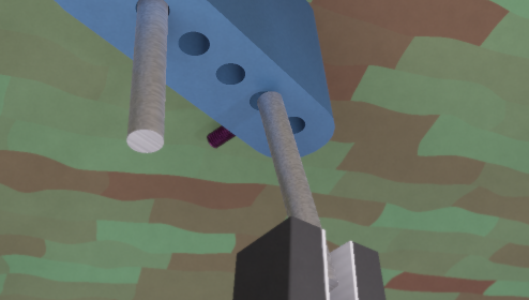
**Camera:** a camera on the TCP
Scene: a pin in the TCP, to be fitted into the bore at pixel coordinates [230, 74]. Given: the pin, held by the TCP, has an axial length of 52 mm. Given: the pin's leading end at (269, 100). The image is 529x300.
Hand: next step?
Tilt the pin's back end 7.0 degrees left, pivoting on its tip. Move the pin 8.6 mm left and 6.9 mm closer to the camera. Then push it straight in.
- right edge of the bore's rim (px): (245, 73)
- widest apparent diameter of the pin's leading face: 25 px
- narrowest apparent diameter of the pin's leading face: 18 px
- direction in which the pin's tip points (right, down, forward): [-0.25, -0.76, 0.60]
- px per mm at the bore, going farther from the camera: 3.2
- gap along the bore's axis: 2.6 mm
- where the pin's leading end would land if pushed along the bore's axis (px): (268, 93)
